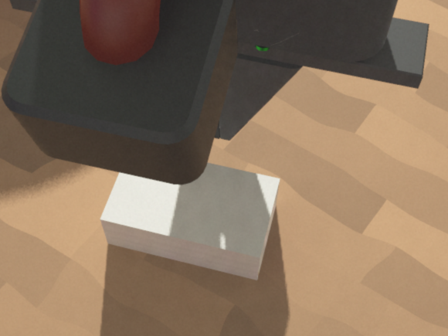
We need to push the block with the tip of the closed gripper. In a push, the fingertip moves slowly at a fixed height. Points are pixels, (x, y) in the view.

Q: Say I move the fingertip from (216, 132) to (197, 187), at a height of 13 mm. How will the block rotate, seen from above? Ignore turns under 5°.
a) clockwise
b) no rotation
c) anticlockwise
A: b
